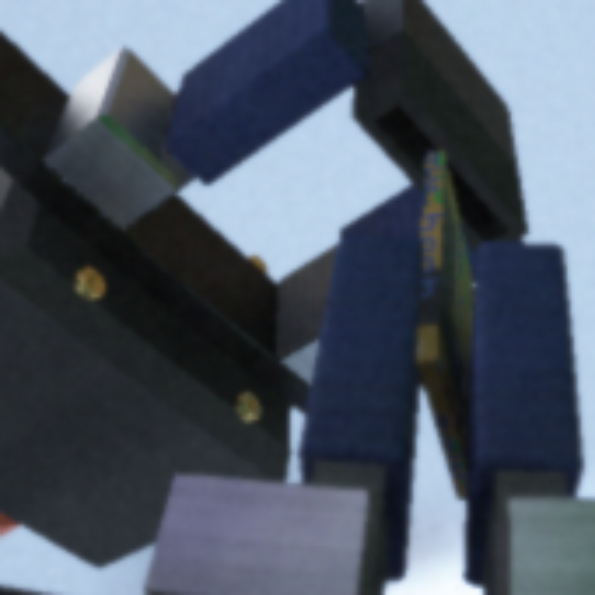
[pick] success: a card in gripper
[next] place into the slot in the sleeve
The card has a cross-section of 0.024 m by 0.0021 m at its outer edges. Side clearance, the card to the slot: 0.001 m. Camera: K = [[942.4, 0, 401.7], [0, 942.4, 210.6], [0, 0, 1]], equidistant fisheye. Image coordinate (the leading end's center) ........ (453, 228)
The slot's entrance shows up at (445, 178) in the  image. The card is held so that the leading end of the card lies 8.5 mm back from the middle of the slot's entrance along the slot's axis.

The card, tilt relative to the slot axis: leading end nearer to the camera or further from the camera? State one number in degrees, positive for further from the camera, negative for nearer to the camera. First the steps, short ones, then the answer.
If it were straight, the card would be seen about 42° from end-on
It's seen about 41° from end-on
Its tail end leans 42 - 41 = 1° nearer to the camera, so its leading end points further from the camera
So: 1
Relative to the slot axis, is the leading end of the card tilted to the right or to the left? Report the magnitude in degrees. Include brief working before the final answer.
Leading end at (453, 228)
30 mm back along its center line: (448, 421)
If it were straight, that would be at (464, 423)
The difference has a component of 16.2 px to the left
At about 9.85 px/mm, that's 16.2 / 9.85 = 1.6 mm
Its tail end leans asin(1.6 / 30) = 3° that way, so its leading end points to the right
So: 3 degrees right
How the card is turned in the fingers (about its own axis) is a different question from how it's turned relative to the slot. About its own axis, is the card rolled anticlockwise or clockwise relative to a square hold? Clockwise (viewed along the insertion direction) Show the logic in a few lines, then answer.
Across its leading end, its midline runs from (444, 229) to (461, 227)
Square in the fingers, that would run from (444, 227) to (461, 228)
So it's rolled about 12° anticlockwise
So: Anticlockwise
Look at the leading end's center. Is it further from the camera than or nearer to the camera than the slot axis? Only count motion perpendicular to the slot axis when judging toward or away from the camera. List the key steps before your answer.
Leading end at (453, 228), slot at (445, 178)
Gap along the axis ≈ 8.5 mm
Pushed straight in, it lands at (450, 184)
Its miss has a component of 6.2 px further from the camera
Scale that way ≈ 5.96 px/mm
Offset = 6.2 / 5.96 = 1.0 mm
So: Further
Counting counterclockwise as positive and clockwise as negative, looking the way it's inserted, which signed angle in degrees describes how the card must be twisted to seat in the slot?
24°
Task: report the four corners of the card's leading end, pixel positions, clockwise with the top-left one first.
(426, 152), (444, 149), (476, 294), (460, 296)
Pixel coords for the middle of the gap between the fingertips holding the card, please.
(448, 311)
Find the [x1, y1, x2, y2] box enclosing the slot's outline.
[372, 104, 510, 244]
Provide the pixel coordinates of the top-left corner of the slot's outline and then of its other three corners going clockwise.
(372, 120), (399, 104), (510, 232), (485, 244)
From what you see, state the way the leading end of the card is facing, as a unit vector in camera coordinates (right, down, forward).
[0.05, -0.64, 0.77]
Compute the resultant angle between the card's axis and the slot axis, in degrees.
3
